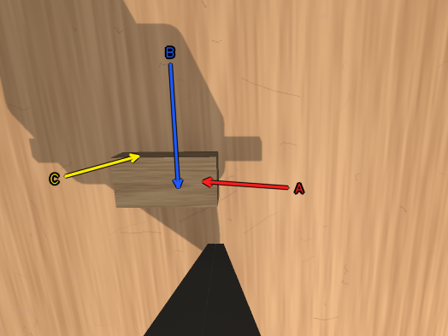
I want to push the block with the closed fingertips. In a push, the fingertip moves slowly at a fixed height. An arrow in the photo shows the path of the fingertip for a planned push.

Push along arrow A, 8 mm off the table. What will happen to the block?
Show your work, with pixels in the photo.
The push goes from [287, 187] to [203, 181].
In the photo, it goes mostly left.
The center of mass is at [168, 178].
The push's line passes through the center of mass.
Pushing left, through the center of mass, slides it with almost no turn.
Answer: It slides along with almost no turn.
